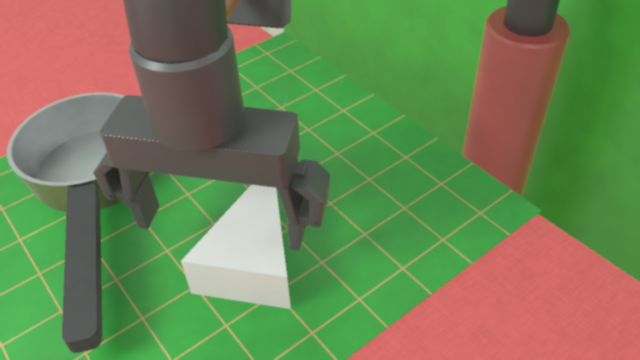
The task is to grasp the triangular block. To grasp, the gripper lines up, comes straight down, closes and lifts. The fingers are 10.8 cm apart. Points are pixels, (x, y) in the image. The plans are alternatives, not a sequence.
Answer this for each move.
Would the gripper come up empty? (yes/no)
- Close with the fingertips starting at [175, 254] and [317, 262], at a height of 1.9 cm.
no
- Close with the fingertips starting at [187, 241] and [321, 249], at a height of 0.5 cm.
no
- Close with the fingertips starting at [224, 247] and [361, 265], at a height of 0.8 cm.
yes
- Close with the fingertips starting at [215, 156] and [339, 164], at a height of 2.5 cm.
yes
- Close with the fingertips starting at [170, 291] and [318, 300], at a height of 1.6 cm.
no
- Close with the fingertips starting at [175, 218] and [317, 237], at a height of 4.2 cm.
yes
